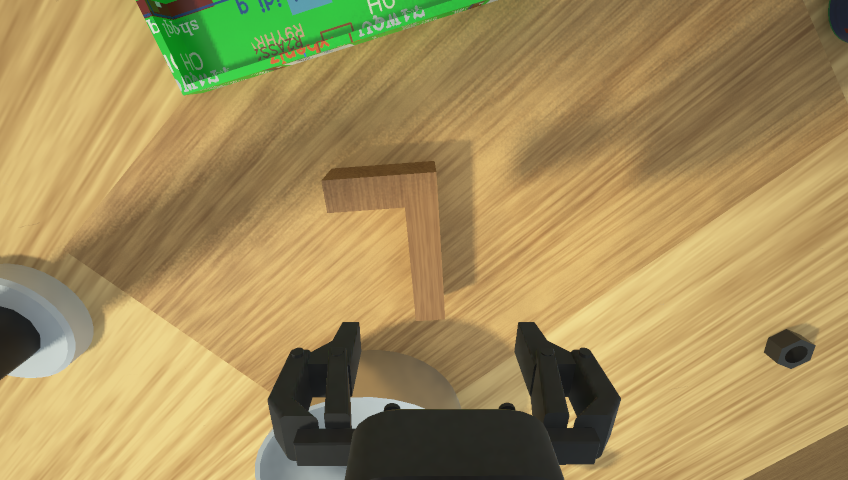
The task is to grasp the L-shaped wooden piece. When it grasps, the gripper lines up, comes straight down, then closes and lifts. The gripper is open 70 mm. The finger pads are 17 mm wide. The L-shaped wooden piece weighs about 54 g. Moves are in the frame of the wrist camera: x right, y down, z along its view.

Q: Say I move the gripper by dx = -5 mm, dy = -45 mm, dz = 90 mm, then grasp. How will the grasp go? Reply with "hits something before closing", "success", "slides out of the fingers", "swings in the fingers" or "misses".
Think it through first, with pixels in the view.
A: Open fingertips: (375, 238) and (478, 239)
Their height above the table: 10 mm
Way in: clear.
The fingers overlap it by 19 mm from their tips.
Width at the pads: 21 mm
Once gripped, the pads press on it head-on.
Weight: about 54 g
Center of mass: (407, 226), 15 mm horizontally from the middle of where it's gripped
The pads can hold that.
Answer: success

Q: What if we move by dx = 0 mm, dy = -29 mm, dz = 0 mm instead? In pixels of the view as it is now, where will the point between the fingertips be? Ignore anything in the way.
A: (438, 272)

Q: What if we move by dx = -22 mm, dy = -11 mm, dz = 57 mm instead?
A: (398, 295)

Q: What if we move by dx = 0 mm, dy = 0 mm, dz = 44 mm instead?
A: (435, 317)

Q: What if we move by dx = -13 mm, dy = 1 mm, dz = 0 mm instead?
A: (409, 339)
